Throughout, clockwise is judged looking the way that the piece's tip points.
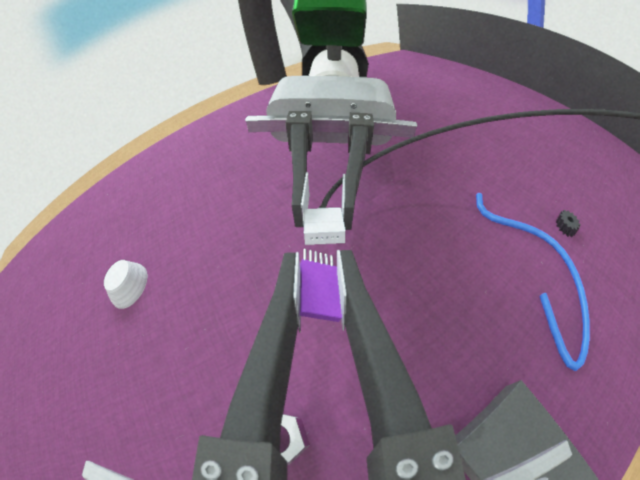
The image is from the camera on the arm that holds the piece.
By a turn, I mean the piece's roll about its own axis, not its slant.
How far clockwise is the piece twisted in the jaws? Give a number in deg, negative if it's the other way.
22
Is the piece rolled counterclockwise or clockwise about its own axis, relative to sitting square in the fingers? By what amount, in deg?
clockwise, 22°
